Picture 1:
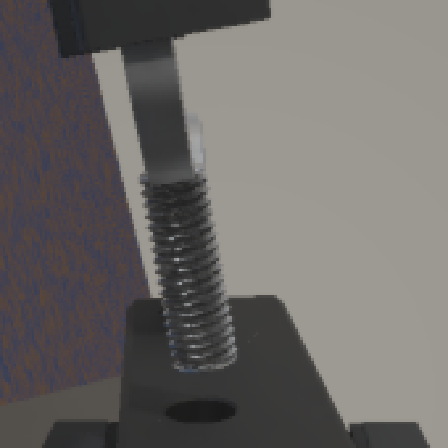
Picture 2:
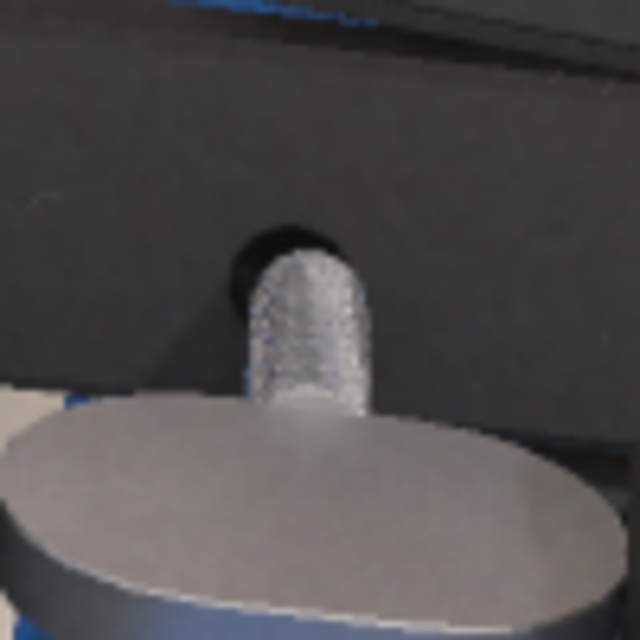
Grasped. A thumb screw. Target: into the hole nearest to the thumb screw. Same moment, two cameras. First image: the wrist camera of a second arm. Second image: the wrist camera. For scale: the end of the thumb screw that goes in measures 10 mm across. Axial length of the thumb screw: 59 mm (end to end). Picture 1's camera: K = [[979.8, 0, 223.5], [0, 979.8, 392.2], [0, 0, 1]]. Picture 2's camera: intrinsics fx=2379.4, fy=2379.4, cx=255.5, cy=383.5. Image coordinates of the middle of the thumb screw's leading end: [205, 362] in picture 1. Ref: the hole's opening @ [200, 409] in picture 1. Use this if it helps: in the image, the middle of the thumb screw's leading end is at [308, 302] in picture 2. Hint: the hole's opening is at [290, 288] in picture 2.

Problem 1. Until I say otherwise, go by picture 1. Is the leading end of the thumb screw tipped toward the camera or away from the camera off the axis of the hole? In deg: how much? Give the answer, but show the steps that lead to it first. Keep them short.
If it were straight, the thumb screw would be seen about 72° from end-on
It's seen about 72° from end-on
Its tail end leans 72 - 72 = 0°
=> 0°
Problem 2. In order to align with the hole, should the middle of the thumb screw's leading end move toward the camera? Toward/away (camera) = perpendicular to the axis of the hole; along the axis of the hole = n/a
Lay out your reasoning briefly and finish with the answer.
Picture 1: leading end at [205, 362], hole at [200, 409]
Picture 2: leading end at [308, 302], hole at [290, 288]
Let g be the gap along the axis, d the offset away from picture 1's camera, and s the offset to the right in picture 1
s ≈ 0.9 mm
In picture 1 it looks 6.9 mm out along the axis: 0.93 g + 0.36 d = 6.9
In picture 2 it looks 1.4 mm across the axis (right is positive): -0.96 d + 0.27 s = 1.4
Solving: g = 7.9 mm, d = -1.2 mm
=> no
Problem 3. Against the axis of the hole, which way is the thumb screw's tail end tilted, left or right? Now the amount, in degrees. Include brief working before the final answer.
Leading end at [205, 362]
30 mm back along its center line: [169, 159]
If it were straight, that would be at [202, 156]
The difference has a component of 33.1 px left
At about 7.24 px/mm, that's 33.1 / 7.24 = 4.6 mm
Its tail end leans asin(4.6 / 30) = 9° that way, so its leading end points right
=> left, 9°
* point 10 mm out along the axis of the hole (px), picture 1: [199, 346]
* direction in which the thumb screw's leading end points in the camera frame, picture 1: [0.16, 0.93, 0.34]
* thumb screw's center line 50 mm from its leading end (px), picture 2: [309, 585]
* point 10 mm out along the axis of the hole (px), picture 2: [293, 316]
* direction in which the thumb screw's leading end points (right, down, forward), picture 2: [0.02, -0.41, 0.91]
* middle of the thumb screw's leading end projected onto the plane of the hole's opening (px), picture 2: [305, 281]
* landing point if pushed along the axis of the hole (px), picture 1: [206, 412]
